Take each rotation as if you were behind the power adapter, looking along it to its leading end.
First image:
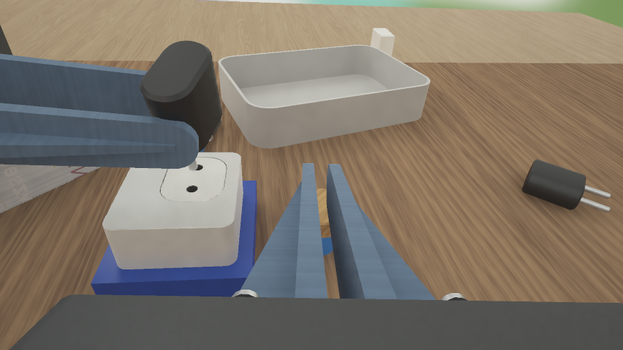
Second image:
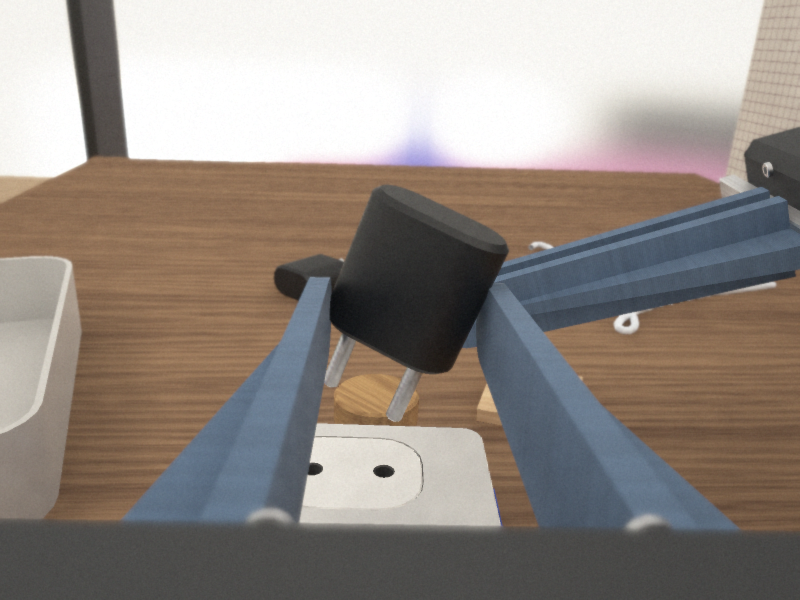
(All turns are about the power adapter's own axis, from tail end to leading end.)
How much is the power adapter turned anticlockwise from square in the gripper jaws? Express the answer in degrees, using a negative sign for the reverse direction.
-20

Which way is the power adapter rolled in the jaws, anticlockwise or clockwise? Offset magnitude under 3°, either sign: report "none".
clockwise
